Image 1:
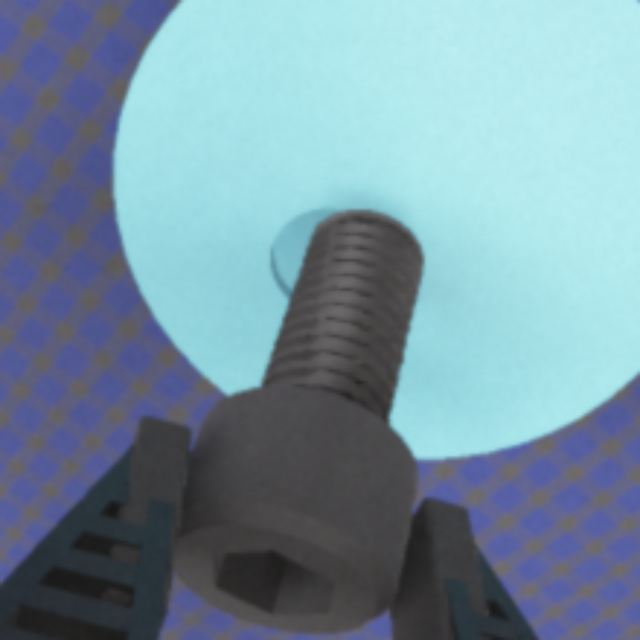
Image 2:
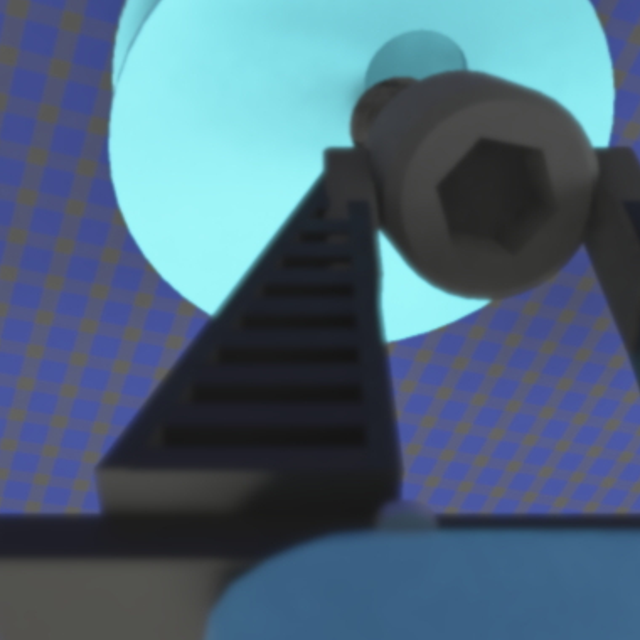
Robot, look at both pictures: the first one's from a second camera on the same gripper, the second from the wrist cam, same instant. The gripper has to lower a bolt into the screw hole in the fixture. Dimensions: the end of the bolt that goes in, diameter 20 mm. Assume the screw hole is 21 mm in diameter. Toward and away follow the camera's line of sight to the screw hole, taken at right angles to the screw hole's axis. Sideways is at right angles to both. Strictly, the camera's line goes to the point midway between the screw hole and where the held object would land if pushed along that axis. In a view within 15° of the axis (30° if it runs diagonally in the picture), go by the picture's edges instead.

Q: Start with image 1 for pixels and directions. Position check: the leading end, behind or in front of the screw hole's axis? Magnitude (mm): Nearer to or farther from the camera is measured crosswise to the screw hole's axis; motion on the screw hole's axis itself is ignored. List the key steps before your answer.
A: Image 1: leading end at (368, 252), screw hole at (329, 263)
Image 2: leading end at (396, 125), screw hole at (416, 79)
Let g be the gap along the axis, d the offset away from image 1's camera, and s the offset to the right in image 1
s ≈ 6.1 mm
In image 1 it looks -3.4 mm out along the axis: 0.42 g + 0.9 d - 0.04 s = -3.4
In image 2 it looks 6.1 mm out along the axis: 0.48 g - 0.84 d - 0.25 s = 6.1
Solving: g = 5.4 mm, d = -6.0 mm
Final answer: In front, 6.0 mm
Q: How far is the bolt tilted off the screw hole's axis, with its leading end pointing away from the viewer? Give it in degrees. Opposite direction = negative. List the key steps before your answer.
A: If it were straight, the bolt would be seen about 24° from end-on
It's seen about 42° from end-on
Its back end leans 42 - 24 = 18° away from the viewer, so its leading end points toward the viewer
Final answer: -18
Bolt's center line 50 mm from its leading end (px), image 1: (298, 495)
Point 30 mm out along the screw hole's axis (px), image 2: (455, 153)
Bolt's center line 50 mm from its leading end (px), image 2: (468, 177)
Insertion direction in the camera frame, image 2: [-0.13, -0.54, 0.83]
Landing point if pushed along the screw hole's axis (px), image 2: (391, 113)
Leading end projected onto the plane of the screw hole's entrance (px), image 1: (369, 239)
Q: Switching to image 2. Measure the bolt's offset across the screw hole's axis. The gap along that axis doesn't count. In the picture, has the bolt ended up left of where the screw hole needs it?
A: Yes
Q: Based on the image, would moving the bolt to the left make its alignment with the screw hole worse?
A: Yes
